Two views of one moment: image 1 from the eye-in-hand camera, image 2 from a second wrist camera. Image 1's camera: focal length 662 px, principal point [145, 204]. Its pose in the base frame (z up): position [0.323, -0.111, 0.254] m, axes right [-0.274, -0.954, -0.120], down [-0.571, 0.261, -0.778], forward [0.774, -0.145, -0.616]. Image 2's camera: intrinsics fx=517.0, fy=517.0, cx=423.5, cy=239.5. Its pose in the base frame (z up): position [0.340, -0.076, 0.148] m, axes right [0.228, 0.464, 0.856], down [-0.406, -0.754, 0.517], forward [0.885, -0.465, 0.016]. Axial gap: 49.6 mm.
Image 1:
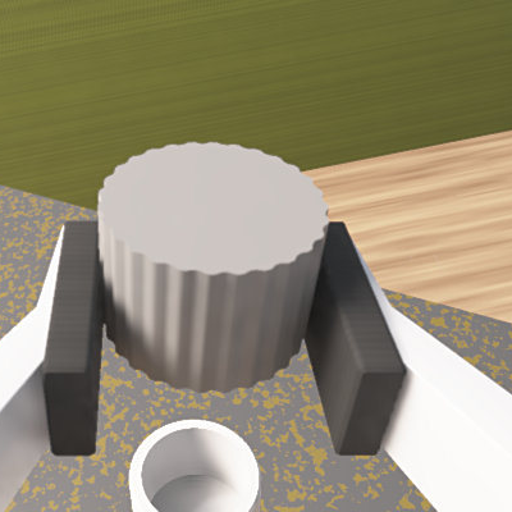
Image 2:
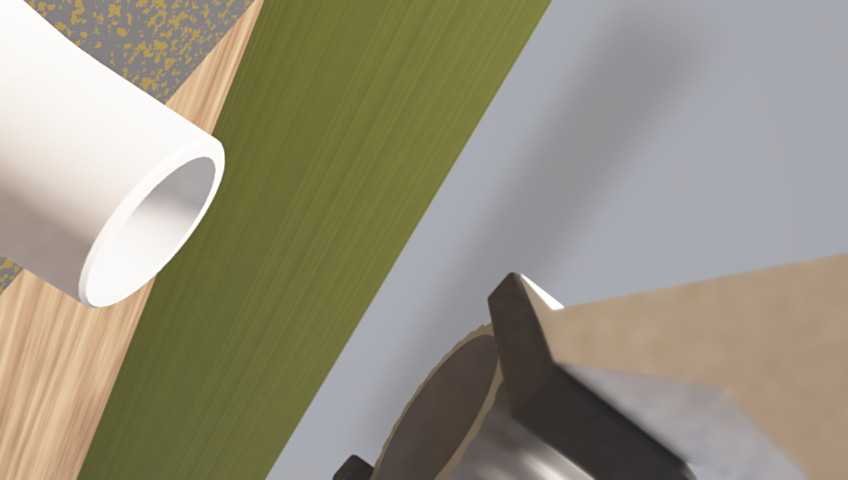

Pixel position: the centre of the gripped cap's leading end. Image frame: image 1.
[203, 312]

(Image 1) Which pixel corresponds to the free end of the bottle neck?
[194, 473]

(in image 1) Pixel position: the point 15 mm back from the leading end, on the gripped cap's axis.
[208, 246]

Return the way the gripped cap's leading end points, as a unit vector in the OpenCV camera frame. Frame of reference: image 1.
[-0.01, 0.82, 0.58]

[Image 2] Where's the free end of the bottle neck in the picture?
[163, 224]

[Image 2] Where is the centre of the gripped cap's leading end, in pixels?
[434, 416]

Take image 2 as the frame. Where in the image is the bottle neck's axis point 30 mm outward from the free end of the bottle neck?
[336, 334]

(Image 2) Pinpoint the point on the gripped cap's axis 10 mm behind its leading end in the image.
[484, 452]

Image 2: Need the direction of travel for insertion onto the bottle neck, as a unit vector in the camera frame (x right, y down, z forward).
[-0.83, -0.55, -0.09]

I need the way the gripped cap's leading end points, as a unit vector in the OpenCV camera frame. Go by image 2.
[-0.79, -0.61, -0.10]

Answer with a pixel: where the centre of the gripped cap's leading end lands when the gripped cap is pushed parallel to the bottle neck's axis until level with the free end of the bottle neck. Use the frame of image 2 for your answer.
[153, 239]

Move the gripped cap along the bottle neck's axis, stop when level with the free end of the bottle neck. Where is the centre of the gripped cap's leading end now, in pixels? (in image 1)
[205, 475]

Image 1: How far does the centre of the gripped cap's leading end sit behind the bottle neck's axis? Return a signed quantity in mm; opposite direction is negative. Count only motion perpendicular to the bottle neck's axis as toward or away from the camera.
-0.4

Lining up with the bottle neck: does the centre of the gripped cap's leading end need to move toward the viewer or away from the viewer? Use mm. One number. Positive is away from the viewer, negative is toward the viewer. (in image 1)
0.4

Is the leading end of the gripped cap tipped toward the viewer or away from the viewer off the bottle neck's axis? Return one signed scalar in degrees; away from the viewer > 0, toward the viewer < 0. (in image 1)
0

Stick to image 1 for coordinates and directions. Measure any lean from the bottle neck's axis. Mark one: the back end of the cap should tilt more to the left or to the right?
left

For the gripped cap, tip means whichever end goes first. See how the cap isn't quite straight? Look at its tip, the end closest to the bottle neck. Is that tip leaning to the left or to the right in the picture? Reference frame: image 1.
Left

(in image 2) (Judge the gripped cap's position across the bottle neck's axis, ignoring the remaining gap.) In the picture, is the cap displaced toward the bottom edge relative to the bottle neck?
Yes

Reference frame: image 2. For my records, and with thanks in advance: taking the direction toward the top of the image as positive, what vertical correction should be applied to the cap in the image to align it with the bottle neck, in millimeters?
+2.4 mm

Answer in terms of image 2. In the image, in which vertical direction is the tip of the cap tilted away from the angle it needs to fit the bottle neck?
Up

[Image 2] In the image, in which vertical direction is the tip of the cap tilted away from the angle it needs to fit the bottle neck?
Up
